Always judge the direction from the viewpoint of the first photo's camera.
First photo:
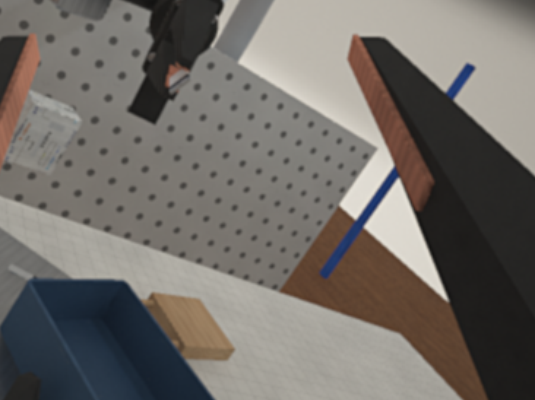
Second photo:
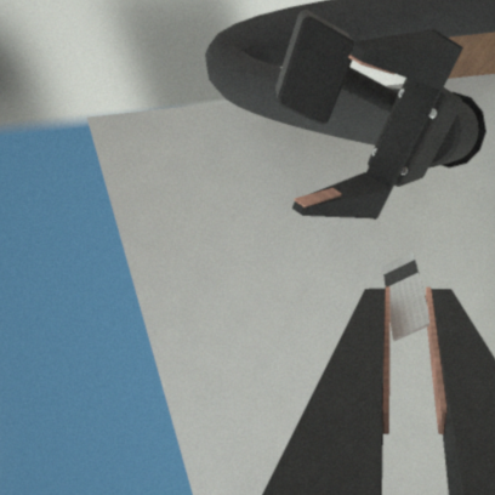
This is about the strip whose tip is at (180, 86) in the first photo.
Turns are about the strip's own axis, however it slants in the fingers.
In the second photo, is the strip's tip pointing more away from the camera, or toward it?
away
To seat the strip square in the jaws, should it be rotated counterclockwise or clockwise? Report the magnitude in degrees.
26° counterclockwise
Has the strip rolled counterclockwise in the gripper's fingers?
no
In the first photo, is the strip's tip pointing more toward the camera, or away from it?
toward
